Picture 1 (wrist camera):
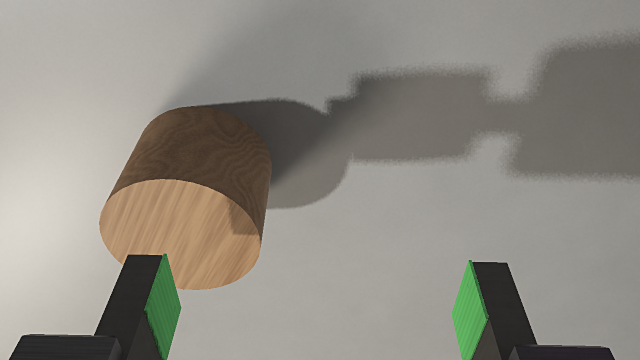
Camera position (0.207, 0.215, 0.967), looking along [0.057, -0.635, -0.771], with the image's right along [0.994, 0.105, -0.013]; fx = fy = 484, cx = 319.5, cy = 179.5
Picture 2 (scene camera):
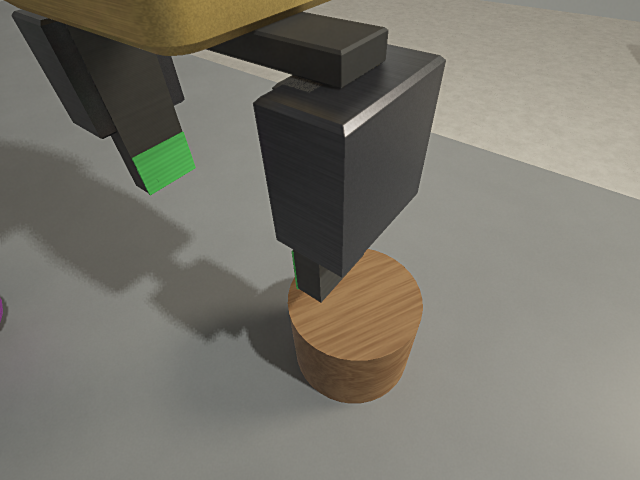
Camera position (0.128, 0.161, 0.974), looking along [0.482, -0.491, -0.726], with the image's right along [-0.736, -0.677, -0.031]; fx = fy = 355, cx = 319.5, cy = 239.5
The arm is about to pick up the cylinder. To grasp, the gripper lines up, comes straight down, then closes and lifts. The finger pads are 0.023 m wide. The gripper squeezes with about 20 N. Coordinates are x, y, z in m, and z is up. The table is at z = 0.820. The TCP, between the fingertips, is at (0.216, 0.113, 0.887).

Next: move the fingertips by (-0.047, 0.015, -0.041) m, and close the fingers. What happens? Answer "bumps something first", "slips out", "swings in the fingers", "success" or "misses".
slips out
